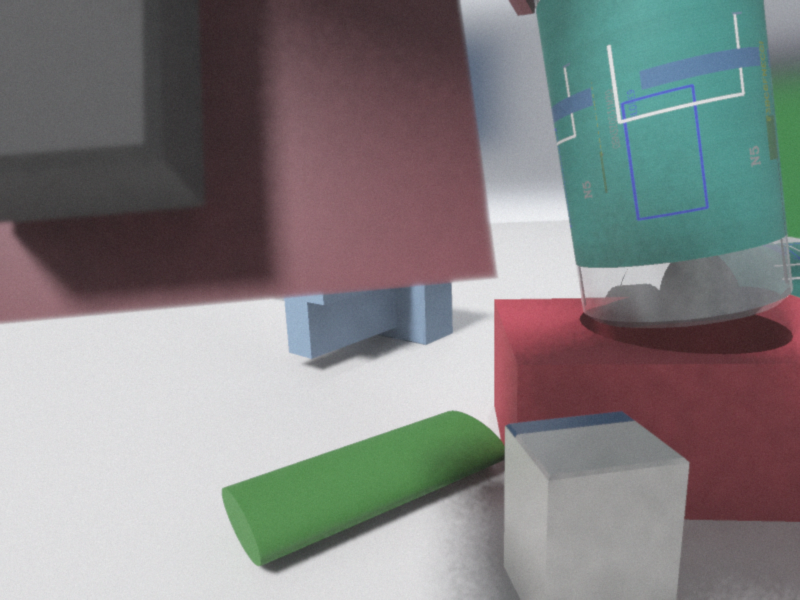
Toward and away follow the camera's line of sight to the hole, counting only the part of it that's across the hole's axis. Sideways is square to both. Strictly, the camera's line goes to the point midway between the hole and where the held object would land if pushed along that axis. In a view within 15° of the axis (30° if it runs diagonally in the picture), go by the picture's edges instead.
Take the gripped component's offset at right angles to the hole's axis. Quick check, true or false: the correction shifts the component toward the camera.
False
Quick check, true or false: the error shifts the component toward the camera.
True
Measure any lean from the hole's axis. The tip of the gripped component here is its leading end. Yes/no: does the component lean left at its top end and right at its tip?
yes
